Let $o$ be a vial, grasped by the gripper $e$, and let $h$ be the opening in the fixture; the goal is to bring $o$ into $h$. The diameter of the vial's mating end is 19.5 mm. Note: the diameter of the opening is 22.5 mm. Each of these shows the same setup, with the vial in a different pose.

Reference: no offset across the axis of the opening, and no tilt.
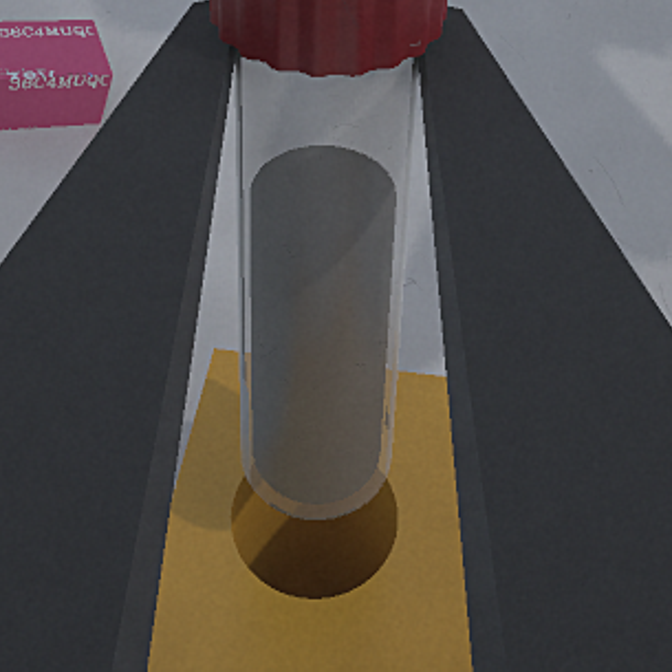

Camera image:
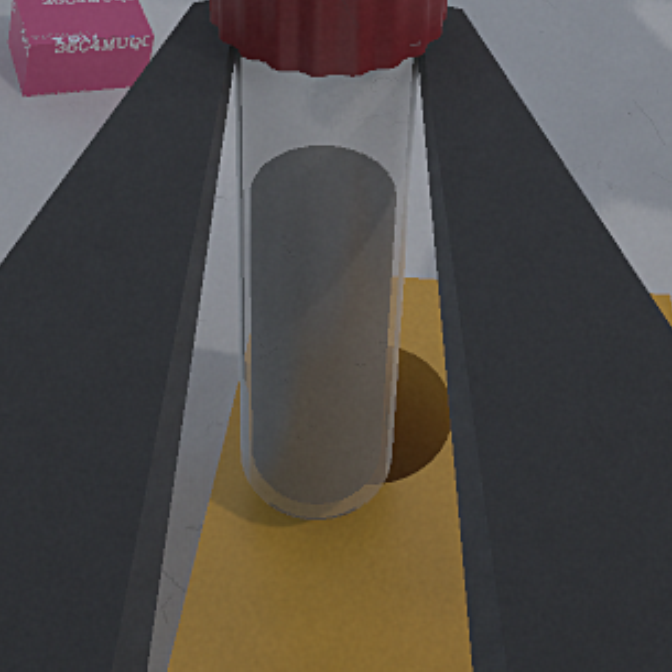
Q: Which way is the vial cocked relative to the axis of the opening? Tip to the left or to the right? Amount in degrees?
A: left, 4°
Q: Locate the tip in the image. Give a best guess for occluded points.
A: (316, 453)
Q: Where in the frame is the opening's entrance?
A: (371, 409)
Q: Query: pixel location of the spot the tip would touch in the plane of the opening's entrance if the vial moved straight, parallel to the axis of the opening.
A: (317, 474)
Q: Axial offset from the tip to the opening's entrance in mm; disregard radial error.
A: 4.1 mm

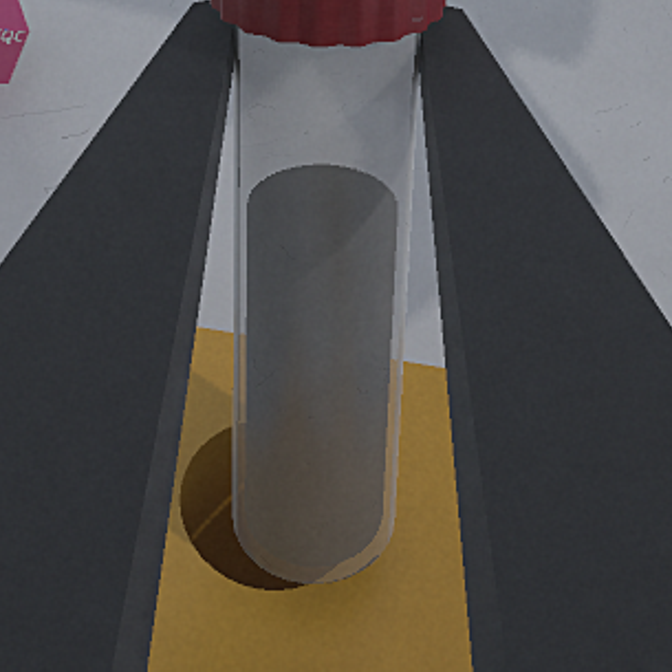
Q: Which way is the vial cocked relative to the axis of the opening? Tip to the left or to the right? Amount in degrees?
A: right, 9°
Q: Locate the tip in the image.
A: (313, 518)
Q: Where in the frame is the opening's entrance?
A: (270, 499)
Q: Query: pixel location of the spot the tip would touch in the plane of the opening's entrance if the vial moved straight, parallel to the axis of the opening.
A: (310, 531)
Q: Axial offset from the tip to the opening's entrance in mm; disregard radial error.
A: 2.4 mm

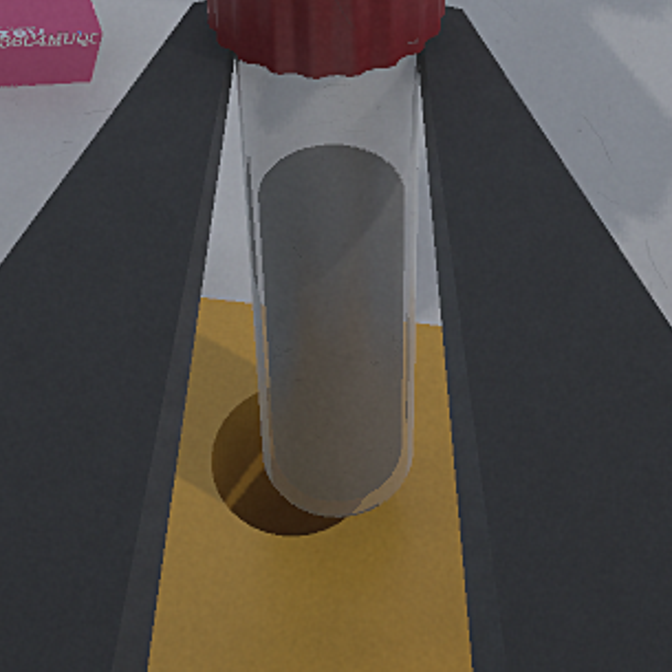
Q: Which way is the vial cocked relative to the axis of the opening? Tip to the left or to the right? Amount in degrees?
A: right, 3°
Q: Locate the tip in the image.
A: (338, 450)
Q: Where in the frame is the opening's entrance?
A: (293, 455)
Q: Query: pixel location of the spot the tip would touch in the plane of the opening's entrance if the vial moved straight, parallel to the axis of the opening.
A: (336, 485)
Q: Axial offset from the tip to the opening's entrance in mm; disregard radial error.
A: 7.1 mm
